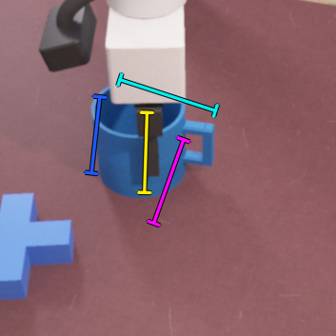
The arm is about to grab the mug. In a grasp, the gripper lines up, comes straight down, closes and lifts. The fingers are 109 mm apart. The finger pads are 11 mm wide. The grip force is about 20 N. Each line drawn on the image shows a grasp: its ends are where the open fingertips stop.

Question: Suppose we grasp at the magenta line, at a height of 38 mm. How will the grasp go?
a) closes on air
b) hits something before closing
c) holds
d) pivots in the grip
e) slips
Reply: b
